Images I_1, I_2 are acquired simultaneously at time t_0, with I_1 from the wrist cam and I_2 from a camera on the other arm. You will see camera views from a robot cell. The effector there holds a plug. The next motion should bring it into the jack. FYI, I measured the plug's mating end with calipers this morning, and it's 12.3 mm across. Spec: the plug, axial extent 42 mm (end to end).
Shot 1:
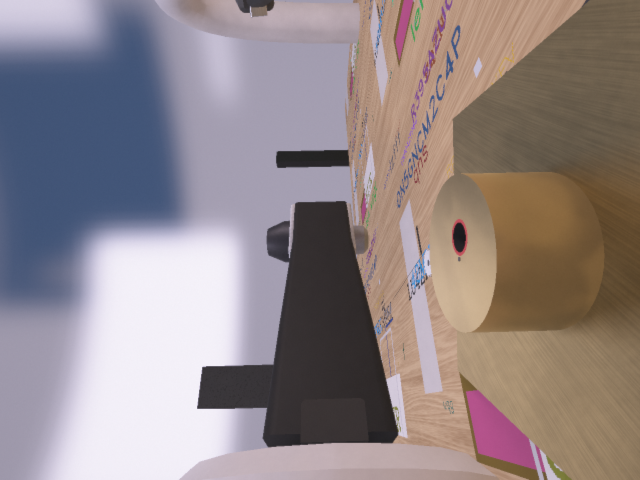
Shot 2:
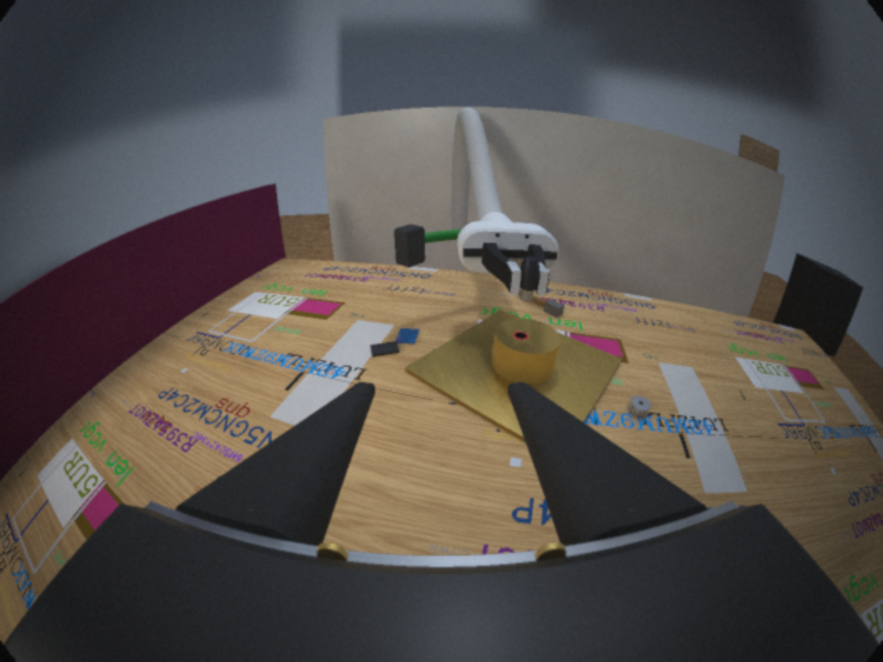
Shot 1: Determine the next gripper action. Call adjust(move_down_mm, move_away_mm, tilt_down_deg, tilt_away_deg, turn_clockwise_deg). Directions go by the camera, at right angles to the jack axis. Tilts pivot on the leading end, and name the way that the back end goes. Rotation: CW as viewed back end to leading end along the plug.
adjust(0.0, -0.2, 0, 0, 0)
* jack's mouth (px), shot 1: [459, 237]
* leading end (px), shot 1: [367, 239]
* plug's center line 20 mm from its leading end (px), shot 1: [320, 240]
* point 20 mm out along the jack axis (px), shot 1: [412, 238]
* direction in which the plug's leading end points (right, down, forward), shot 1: [1.00, -0.03, 0.01]
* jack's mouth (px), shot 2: [520, 335]
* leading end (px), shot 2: [526, 300]
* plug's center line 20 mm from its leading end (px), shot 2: [528, 280]
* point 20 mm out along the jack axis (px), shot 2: [523, 318]
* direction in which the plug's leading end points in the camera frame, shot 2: [-0.01, 0.86, 0.51]
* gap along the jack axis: 39 mm
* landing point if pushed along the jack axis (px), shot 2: [521, 335]
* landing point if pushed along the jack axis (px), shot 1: [459, 237]
